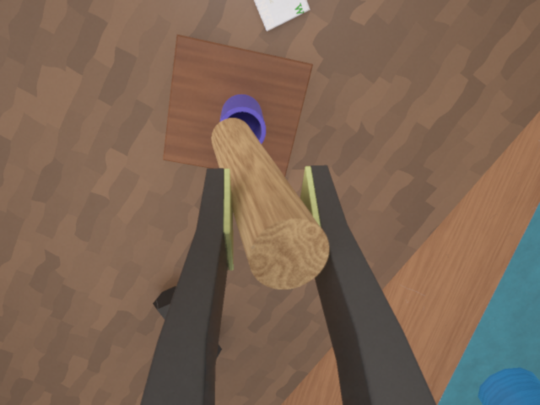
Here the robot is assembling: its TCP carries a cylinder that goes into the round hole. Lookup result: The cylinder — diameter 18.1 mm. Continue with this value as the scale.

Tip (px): (232, 138)
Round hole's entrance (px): (242, 131)
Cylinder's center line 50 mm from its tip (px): (251, 178)
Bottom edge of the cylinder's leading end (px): (232, 158)
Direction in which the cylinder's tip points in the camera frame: [-0.19, -0.41, 0.89]
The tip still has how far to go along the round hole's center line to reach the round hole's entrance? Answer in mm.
Unclear from nearly end-on: probably 3 to 23 mm. A look from the side would settle it.
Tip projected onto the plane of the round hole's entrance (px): (232, 130)
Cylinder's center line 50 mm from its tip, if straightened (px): (229, 179)
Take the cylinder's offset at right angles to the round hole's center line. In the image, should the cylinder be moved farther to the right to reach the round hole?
Yes
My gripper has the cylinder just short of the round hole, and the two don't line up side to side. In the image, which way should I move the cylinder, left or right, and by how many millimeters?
Right, 5 mm
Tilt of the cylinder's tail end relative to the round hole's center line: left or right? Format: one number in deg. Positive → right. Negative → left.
8.3
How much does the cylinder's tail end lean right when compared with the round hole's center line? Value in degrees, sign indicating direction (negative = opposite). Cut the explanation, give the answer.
8.3
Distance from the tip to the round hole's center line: 5 mm
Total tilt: 8.3°
